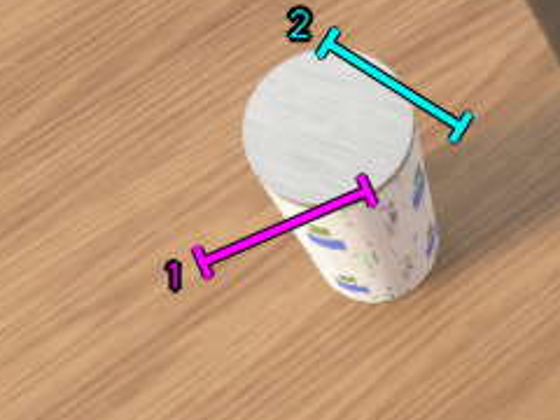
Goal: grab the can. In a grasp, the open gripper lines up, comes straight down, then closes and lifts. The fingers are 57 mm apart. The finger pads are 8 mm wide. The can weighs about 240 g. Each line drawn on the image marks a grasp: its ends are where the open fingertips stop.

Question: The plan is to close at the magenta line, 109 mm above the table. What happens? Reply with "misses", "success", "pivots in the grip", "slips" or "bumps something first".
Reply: bumps something first
